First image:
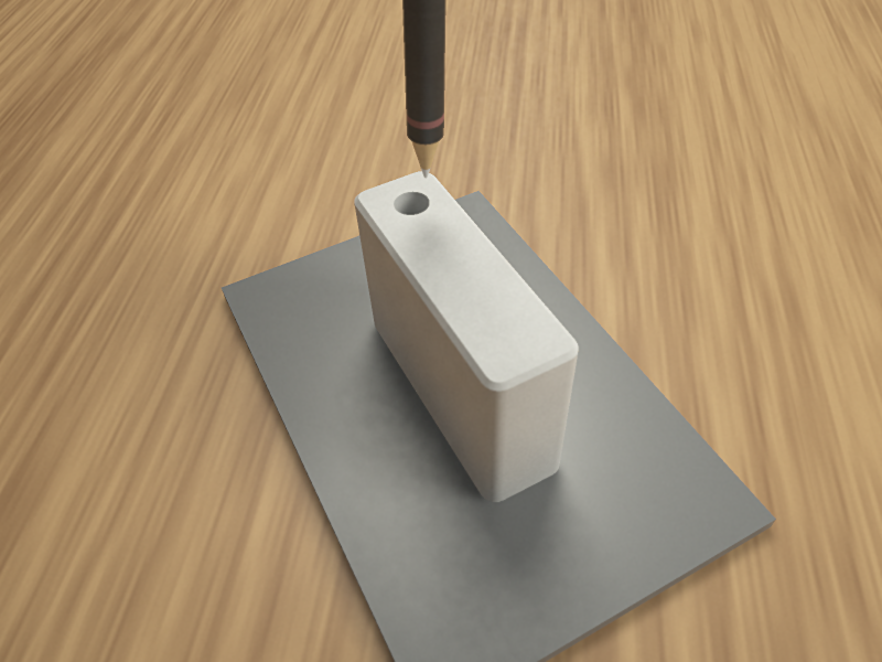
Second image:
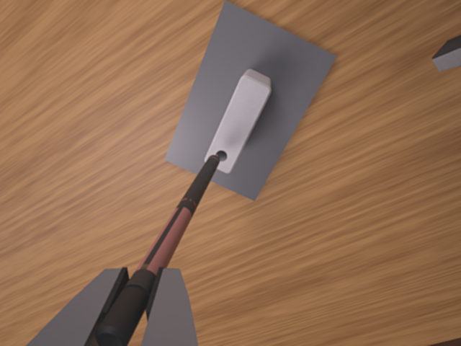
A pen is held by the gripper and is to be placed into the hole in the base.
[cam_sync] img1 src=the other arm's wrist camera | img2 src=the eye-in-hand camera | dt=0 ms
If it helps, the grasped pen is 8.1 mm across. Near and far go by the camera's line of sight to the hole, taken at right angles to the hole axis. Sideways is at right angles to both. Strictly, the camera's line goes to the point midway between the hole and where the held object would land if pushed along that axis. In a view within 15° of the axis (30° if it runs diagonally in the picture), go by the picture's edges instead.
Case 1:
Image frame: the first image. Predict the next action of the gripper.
Tilt the pen's back end 2.6° left and 2.2° to the far side, pivoting on its leading end. Shift the pen 3.8 mm left and 1.0 mm to the far side. Then push it straight in.
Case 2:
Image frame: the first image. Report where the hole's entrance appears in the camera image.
(411, 203)
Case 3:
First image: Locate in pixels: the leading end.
(425, 176)
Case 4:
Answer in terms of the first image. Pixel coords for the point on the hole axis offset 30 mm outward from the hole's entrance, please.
(401, 90)
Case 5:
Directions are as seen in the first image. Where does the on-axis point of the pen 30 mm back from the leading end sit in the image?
(424, 57)
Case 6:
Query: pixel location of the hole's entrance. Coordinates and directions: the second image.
(221, 156)
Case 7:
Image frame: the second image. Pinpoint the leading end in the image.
(216, 155)
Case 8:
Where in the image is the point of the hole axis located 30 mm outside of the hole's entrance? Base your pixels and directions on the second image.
(214, 172)
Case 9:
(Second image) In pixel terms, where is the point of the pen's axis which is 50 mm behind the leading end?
(201, 182)
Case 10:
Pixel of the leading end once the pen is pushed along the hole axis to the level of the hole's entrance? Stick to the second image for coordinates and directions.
(218, 151)
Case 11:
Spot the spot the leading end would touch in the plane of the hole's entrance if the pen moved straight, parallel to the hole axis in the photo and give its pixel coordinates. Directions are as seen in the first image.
(427, 204)
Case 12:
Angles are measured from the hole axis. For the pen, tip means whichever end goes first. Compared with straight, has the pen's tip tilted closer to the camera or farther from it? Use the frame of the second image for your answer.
Farther from the camera.
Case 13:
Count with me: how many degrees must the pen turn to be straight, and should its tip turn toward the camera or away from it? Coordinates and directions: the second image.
3.1 degrees, toward the camera.
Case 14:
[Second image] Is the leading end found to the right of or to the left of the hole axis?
Left
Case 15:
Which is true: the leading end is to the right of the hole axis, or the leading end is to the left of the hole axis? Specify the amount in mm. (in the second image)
Left, 3.0 mm
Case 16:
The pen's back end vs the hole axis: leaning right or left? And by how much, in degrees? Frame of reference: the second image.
Left, 1.5°
